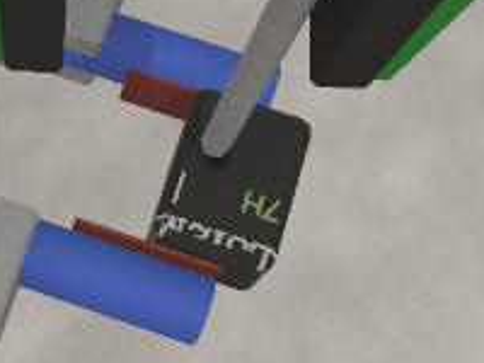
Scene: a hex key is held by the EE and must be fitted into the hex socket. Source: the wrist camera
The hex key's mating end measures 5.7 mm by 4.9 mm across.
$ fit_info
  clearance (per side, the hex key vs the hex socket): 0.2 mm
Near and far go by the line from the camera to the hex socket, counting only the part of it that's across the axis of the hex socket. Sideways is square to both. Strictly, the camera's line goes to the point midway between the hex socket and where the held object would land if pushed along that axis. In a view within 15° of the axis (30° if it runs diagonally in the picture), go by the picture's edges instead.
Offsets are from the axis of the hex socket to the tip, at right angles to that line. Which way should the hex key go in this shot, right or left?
It should go right.
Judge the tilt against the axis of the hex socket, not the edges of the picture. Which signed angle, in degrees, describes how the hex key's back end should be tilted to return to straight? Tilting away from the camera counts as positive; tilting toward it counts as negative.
+5°
